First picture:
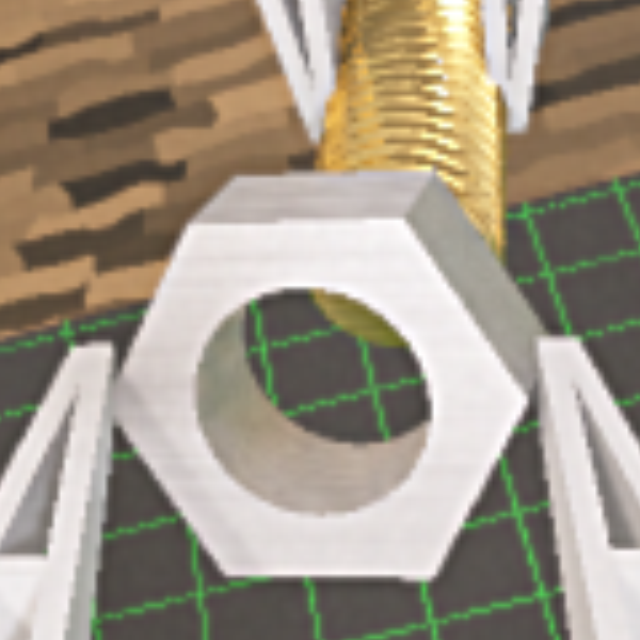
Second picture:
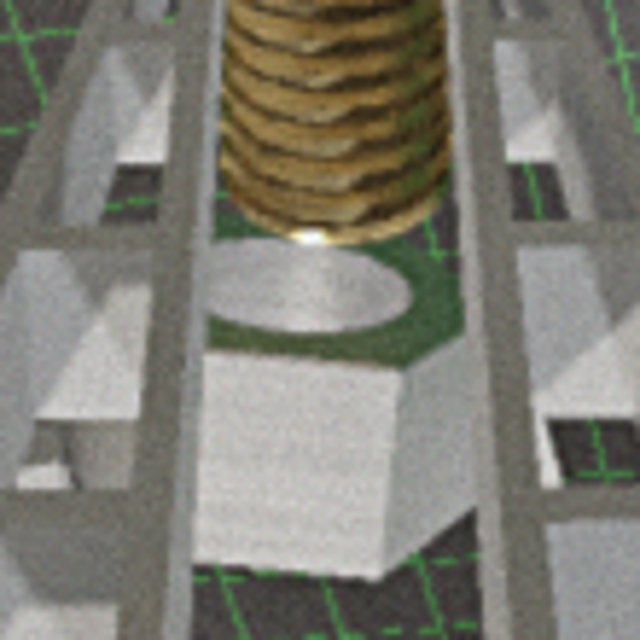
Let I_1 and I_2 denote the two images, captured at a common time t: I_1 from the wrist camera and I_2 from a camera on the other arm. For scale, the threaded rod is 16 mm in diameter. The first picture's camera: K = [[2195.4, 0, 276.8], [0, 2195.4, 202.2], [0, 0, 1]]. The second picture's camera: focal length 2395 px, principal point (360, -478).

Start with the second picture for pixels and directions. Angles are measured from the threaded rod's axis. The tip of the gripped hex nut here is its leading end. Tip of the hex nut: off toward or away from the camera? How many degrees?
Away, 18°

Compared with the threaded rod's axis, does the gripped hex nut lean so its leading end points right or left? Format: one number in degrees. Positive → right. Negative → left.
6

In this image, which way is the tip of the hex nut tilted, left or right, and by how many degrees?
Right, 6 degrees

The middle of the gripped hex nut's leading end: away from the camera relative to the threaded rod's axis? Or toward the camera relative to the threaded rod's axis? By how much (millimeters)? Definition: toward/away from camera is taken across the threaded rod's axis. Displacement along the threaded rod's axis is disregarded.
0.0 mm

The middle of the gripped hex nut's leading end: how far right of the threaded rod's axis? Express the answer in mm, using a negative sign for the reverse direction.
-3.2

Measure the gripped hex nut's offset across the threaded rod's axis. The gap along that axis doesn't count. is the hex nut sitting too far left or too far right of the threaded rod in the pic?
too far left
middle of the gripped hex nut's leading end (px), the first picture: (351, 339)
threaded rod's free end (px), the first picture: (401, 271)
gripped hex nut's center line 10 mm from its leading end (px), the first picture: (322, 385)
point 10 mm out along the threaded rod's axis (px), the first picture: (393, 349)
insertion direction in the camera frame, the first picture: [0.10, -0.54, 0.83]
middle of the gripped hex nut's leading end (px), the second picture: (290, 283)
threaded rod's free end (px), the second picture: (336, 175)
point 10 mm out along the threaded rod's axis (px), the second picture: (336, 297)
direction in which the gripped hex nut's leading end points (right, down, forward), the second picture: [0.10, -0.99, -0.05]
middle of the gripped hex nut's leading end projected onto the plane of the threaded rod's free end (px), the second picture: (289, 176)
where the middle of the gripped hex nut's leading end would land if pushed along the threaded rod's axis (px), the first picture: (359, 272)

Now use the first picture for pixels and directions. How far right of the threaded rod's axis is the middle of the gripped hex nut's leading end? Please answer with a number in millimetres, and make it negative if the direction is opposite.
-3.2

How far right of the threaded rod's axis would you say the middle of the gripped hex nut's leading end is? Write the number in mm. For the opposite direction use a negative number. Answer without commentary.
-3.2
